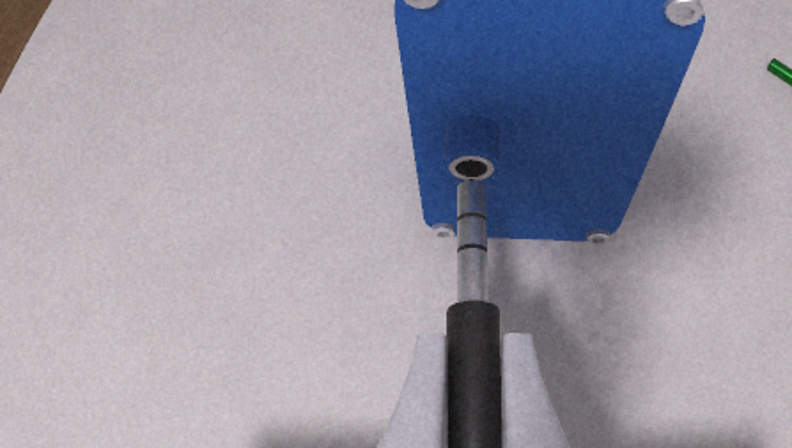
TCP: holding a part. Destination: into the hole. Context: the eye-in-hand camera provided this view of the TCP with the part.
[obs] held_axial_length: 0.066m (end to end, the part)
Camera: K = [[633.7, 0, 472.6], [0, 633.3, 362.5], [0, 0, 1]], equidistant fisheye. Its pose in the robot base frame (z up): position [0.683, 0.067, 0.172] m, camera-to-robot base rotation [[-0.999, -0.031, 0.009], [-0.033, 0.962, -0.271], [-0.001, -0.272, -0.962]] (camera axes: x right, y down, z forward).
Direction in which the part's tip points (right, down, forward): [-0.01, -0.96, 0.28]
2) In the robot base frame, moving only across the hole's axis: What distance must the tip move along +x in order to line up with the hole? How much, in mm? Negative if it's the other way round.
0
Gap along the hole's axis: 3 mm
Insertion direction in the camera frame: [0.03, -0.96, 0.27]
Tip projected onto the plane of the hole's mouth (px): (471, 173)
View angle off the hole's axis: 56.7°
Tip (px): (471, 184)
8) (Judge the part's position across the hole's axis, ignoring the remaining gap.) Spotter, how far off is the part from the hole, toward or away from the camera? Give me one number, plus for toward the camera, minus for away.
-2 mm
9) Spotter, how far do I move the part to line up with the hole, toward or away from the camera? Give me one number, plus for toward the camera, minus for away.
+2 mm
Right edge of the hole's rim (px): (487, 169)
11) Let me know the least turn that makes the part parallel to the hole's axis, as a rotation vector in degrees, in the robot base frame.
[-1, 0, -3]
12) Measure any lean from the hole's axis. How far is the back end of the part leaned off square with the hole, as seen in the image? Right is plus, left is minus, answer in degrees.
2.6°
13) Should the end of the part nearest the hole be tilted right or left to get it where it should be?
right
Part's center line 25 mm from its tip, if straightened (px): (467, 288)
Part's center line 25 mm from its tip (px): (472, 287)
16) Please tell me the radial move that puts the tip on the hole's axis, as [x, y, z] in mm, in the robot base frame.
[0.0, 0.0, 2.1]
